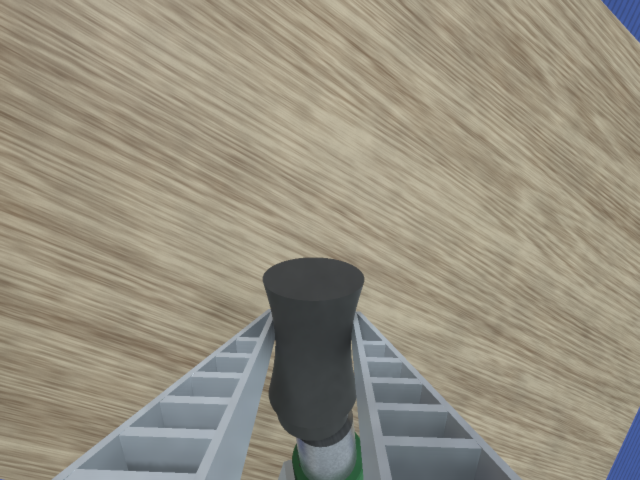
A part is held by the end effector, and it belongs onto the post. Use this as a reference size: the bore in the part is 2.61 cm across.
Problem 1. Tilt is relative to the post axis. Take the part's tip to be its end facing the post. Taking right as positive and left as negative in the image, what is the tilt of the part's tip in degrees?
-7°

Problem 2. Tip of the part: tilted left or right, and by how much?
Left by 7°

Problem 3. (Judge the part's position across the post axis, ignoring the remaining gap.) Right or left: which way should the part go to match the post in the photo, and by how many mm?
Right, 3.7 mm

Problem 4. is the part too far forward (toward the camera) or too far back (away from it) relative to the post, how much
too far back, 1.1 mm

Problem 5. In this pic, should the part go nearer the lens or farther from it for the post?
Nearer

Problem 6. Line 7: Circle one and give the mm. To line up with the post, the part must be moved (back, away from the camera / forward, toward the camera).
Forward, toward the camera, 1.1 mm
